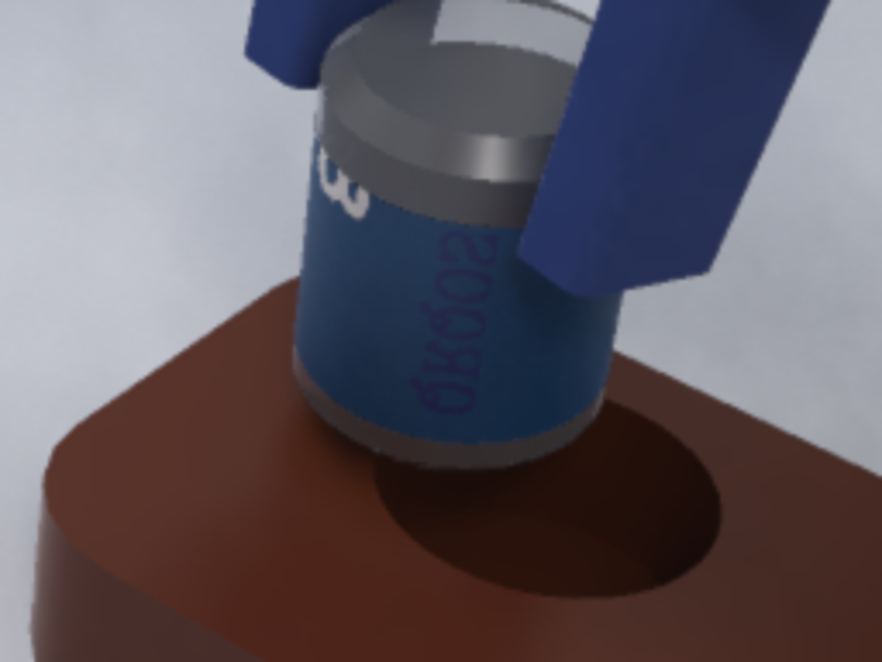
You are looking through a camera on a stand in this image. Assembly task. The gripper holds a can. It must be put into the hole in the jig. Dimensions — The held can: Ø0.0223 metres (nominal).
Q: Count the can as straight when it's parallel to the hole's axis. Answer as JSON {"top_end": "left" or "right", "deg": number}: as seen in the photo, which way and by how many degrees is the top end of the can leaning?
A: {"top_end": "left", "deg": 1.9}

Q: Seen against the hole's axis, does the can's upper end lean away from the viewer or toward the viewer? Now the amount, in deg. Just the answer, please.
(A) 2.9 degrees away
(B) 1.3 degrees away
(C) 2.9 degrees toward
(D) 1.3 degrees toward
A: C

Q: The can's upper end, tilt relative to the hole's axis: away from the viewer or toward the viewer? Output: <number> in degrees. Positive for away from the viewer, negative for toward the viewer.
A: -2.9

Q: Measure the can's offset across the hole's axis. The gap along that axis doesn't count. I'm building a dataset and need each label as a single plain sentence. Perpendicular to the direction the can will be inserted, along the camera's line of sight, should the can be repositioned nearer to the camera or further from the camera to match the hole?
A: It should be repositioned nearer to the camera.

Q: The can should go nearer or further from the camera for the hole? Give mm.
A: Nearer, 5.9 mm.
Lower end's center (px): (445, 389)
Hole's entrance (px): (546, 485)
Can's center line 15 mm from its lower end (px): (469, 220)
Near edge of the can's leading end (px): (427, 468)
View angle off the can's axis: 51.8 degrees
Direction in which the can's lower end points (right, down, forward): [-0.01, 0.77, 0.64]
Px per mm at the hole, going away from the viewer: 8.5
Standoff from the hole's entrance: 2.3 mm
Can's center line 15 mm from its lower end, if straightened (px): (477, 215)
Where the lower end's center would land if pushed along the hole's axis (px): (440, 414)
